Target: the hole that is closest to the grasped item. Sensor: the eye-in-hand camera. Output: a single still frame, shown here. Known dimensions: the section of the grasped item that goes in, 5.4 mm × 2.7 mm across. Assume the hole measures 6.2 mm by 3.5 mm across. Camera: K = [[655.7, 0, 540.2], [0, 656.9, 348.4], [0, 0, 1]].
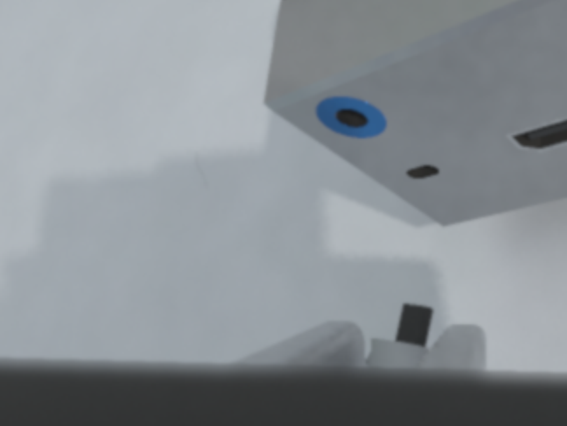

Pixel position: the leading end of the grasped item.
[418, 306]
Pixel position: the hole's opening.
[422, 172]
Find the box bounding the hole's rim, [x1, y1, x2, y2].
[406, 164, 439, 179]
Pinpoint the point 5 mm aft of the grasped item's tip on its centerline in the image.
[411, 336]
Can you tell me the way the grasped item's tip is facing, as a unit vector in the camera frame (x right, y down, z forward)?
[0.19, -0.98, 0.09]
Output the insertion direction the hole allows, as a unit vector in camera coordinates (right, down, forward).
[0.03, -0.96, 0.27]
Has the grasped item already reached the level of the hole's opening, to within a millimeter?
No
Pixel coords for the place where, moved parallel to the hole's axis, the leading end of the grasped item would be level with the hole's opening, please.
[429, 168]
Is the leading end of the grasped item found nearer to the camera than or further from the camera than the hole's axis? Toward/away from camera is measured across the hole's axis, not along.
Nearer
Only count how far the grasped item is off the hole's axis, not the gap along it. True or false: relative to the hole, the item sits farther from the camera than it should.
False
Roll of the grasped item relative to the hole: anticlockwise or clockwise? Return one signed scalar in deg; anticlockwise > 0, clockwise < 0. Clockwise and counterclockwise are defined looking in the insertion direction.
-4
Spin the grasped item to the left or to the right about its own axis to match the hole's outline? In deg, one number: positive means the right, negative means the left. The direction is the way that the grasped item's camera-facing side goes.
-4
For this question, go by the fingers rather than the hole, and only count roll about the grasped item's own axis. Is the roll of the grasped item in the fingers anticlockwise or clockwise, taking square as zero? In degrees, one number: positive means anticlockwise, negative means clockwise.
26
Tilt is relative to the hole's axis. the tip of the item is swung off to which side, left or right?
right
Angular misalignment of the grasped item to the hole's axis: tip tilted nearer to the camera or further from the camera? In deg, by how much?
Nearer, 12°
